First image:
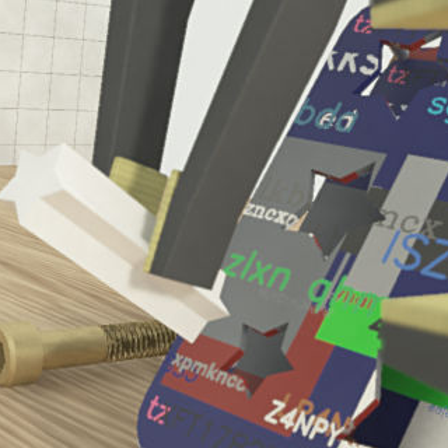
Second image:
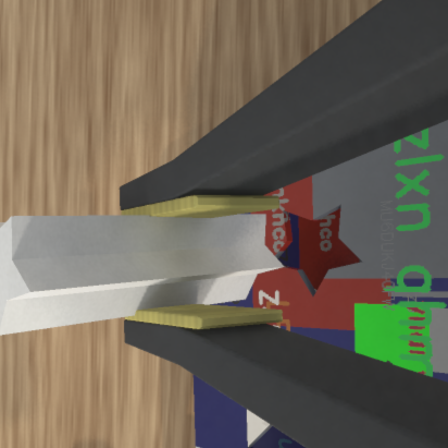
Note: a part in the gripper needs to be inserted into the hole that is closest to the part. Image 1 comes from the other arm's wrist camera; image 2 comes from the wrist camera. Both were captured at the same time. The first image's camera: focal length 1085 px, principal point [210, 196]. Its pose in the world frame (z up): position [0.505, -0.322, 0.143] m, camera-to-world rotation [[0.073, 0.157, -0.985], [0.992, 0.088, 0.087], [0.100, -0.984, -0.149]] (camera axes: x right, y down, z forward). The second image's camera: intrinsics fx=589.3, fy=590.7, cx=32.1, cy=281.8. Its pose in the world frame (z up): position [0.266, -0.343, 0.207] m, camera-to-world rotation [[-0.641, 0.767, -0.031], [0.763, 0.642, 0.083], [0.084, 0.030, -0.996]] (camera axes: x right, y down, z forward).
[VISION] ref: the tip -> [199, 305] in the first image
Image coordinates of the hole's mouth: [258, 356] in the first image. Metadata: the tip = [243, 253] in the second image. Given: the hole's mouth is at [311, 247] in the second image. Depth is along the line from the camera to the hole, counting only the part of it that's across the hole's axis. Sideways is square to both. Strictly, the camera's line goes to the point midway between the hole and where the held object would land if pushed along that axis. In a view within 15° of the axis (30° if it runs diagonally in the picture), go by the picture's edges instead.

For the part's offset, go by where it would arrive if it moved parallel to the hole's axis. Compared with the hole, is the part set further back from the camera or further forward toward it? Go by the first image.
Further forward
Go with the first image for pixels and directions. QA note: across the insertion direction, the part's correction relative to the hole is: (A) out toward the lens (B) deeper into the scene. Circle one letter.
B
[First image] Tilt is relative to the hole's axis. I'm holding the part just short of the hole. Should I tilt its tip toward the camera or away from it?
Toward the camera.
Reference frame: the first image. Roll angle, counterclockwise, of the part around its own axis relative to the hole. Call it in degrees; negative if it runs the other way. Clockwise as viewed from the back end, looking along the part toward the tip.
0
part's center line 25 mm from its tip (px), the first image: [147, 265]
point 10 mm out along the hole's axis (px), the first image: [241, 341]
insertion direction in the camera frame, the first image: [0.51, 0.52, 0.69]
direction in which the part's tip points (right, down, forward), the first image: [0.52, 0.47, 0.71]
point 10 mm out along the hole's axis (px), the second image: [293, 248]
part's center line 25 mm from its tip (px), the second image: [172, 258]
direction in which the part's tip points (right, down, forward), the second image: [0.81, -0.07, 0.58]
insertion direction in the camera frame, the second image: [0.78, -0.05, 0.62]
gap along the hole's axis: 33.7 mm
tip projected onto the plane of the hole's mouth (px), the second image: [312, 250]
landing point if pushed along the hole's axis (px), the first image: [260, 357]
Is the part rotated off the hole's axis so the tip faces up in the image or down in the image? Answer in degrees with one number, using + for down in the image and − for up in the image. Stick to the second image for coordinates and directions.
-1
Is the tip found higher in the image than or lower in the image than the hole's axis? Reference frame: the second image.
lower
